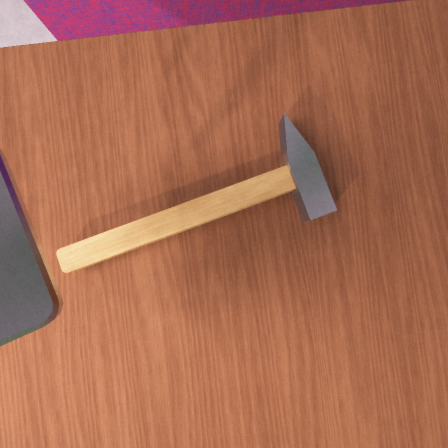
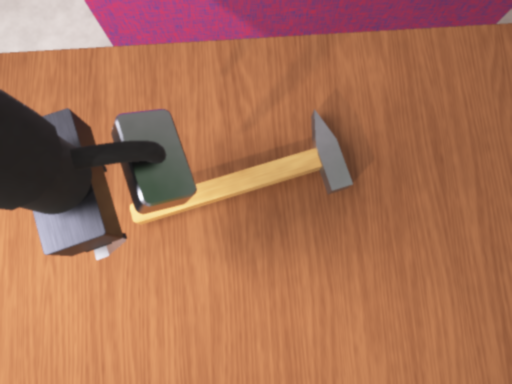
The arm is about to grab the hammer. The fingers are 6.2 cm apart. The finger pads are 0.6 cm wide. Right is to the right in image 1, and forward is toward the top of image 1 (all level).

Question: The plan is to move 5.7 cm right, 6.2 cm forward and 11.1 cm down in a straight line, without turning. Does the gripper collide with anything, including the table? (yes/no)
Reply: yes
